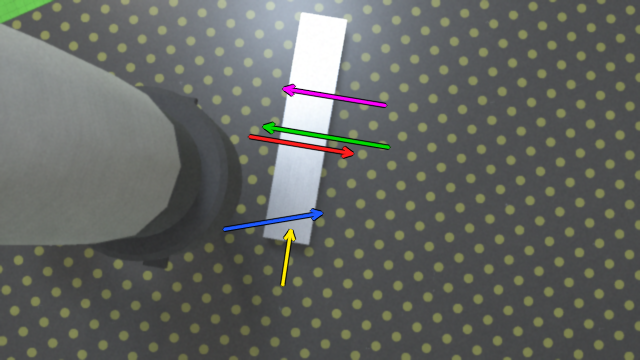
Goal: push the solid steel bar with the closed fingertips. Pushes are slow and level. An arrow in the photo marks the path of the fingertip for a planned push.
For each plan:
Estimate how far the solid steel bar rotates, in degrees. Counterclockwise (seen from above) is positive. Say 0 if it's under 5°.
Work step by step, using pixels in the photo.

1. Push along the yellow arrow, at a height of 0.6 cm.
Center of mass: [305, 129]
Path: [282, 284] to [290, 230]
The line of the push goes through the center of mass.
That leaves almost no lever to turn it.
Answer: 0
